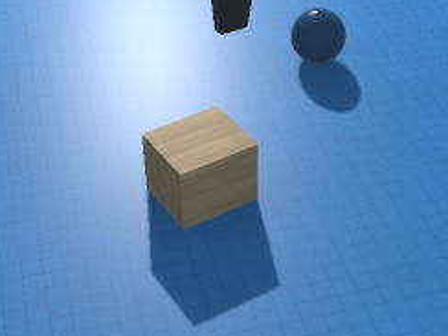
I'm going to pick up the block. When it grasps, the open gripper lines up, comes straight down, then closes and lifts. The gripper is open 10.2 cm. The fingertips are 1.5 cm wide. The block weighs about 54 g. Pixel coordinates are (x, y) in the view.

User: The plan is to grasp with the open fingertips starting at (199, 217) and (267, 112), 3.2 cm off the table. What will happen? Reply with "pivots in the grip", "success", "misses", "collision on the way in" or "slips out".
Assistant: slips out
